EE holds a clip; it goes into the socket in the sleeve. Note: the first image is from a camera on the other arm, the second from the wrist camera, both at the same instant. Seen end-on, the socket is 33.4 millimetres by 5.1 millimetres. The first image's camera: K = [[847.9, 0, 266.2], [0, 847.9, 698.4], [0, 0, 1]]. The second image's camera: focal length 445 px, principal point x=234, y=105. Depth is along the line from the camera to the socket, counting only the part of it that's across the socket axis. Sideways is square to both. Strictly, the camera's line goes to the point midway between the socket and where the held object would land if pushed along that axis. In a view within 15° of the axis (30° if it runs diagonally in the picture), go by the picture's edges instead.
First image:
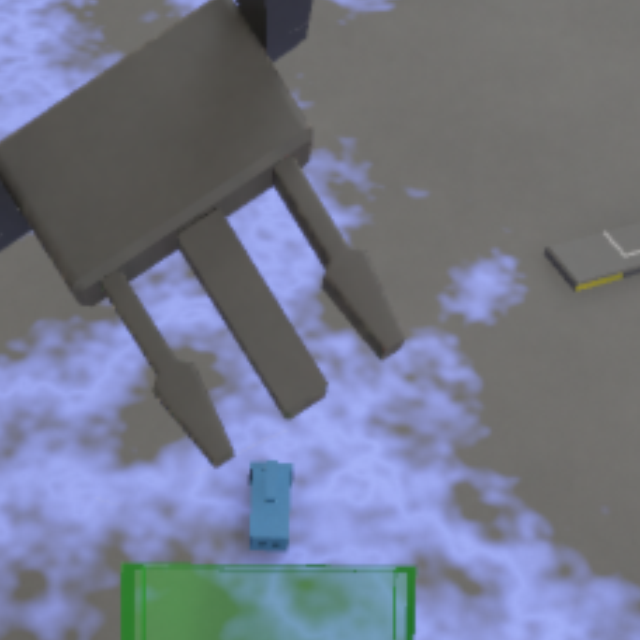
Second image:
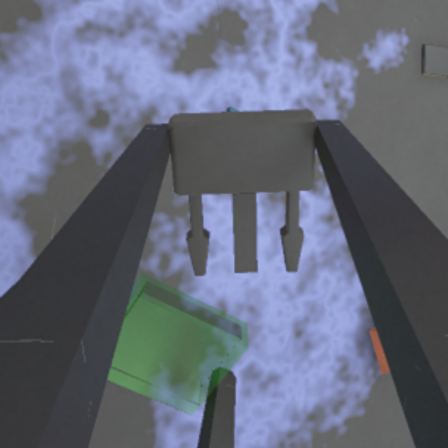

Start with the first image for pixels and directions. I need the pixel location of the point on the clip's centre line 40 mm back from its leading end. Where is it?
x=142, y=138
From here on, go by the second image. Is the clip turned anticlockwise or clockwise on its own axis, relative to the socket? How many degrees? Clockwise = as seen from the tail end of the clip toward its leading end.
anticlockwise, 2°
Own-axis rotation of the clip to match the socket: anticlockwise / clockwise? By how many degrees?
clockwise, 2°
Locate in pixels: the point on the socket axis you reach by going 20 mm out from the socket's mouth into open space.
x=229, y=263
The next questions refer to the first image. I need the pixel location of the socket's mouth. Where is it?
x=269, y=567
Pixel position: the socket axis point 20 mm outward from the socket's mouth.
x=271, y=414
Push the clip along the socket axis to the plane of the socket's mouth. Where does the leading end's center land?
x=305, y=567
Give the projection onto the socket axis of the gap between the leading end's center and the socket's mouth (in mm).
21 mm
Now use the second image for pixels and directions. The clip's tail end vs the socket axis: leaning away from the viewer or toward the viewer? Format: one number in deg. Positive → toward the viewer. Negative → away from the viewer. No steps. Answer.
16
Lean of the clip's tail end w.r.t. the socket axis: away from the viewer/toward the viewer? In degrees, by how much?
toward, 16°
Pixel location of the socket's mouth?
x=194, y=310
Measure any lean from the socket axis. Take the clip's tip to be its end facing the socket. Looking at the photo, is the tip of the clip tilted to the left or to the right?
To the right.
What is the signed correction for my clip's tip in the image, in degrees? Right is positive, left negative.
-30°
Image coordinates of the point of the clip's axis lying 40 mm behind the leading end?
x=242, y=143
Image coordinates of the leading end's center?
x=245, y=268
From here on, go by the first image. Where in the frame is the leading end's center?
x=308, y=405
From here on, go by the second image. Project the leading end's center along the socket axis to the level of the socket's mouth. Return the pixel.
x=208, y=317
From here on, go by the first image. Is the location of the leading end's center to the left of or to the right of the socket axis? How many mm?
right, 5 mm
